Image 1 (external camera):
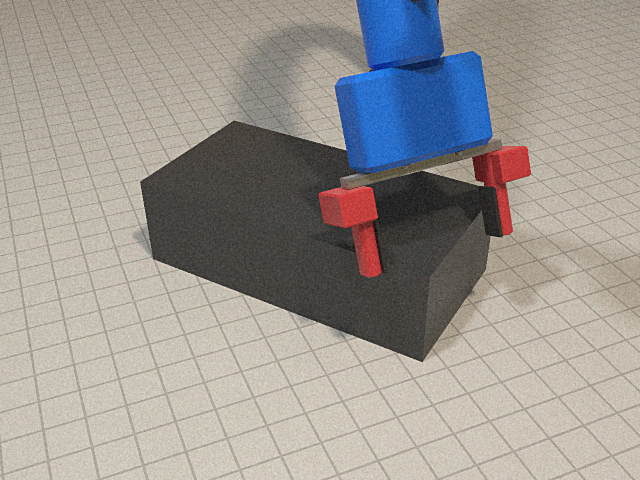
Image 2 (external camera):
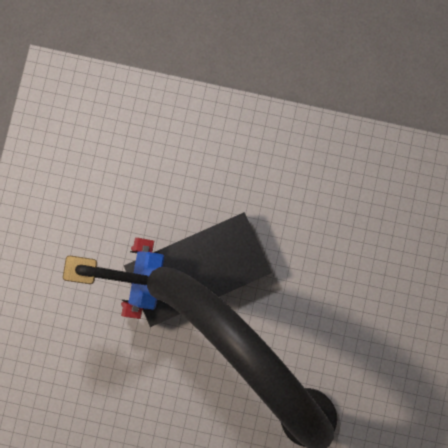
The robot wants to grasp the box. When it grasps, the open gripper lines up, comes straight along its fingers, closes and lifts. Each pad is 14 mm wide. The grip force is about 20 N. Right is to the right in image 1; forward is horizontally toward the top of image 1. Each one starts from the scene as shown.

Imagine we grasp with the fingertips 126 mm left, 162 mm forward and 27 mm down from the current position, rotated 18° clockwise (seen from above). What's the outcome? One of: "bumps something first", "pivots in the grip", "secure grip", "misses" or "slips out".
slips out

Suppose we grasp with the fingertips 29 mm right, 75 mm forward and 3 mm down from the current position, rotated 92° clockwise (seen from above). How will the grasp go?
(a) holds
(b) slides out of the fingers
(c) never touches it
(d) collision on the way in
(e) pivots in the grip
b

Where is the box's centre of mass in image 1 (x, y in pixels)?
[316, 226]

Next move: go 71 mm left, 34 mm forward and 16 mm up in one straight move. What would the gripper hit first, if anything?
Nothing
